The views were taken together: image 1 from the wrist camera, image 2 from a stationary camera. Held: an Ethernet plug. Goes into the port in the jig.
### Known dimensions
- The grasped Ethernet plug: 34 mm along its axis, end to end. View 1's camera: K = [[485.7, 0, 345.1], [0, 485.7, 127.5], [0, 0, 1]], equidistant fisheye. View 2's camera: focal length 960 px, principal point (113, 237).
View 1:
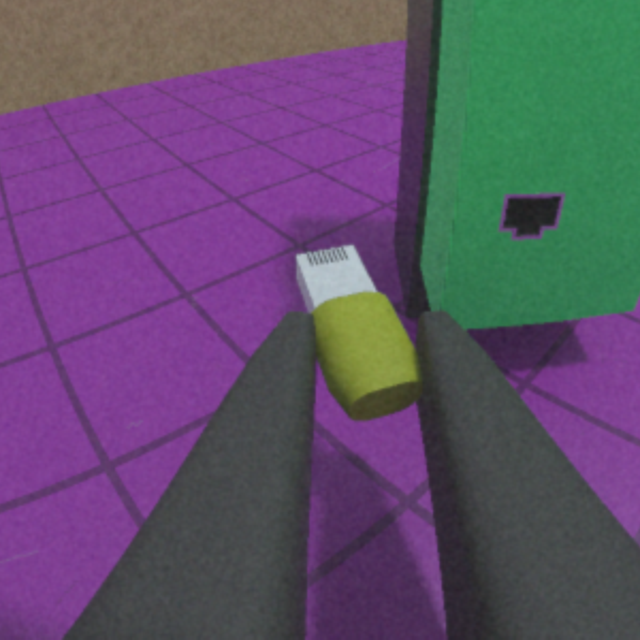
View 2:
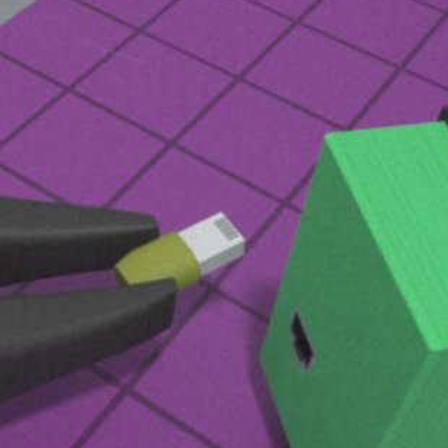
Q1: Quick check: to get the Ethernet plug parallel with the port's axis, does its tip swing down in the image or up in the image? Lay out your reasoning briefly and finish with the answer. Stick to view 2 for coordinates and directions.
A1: Tip at (232, 233)
30 mm back along its center line: (138, 279)
If it were straight, that would be at (126, 245)
The difference has a component of 35.4 px down in the image
At about 3.72 px/mm, that's 35.4 / 3.72 = 9.5 mm
Its tail end leans asin(9.5 / 30) = 18° that way, so its tip points up in the image
So: down
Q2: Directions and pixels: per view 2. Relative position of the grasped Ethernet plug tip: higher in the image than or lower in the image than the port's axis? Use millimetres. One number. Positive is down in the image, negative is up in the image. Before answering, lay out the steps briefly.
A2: Tip at (232, 233), port at (301, 340)
Gap along the axis ≈ 3.4 mm
Pushed straight in, it lands at (244, 231)
Its miss has a component of 114.8 px up in the image
Scale that way ≈ 3.88 px/mm
Offset = 114.8 / 3.88 = 29.6 mm
So: -29.6
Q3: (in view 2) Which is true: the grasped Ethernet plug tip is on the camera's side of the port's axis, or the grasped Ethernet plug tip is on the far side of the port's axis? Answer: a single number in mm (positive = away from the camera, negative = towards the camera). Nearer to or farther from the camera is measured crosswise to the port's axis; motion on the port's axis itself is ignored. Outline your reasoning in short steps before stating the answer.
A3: View 2: tip at (232, 233), port at (301, 340)
View 1: tip at (324, 261), port at (532, 212)
Let g be the gap along the axis, d the offset away from view 2's camera, and s the offset downward in view 2
s ≈ -29.6 mm
In view 2 it looks 13.6 mm out along the axis: 0.94 g + 0.34 d + 0.02 s = 13.6
In view 1 it looks -39.0 mm across the axis (right is positive): -0.97 d + 0.24 s = -39.0
Solving: g = 3.2 mm, d = 32.9 mm
So: 32.9
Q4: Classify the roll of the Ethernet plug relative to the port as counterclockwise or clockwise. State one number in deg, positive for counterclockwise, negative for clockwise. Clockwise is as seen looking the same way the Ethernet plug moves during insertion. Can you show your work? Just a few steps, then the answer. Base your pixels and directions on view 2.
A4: Across its tip, its midline runs from (221, 219) to (244, 247)
Matched to the port, that would run from (221, 219) to (244, 247)
So it's rolled about 0°
So: 0
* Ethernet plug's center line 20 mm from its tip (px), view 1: (356, 335)
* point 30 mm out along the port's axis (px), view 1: (591, 302)
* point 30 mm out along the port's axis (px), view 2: (180, 357)
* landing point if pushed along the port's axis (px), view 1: (324, 252)
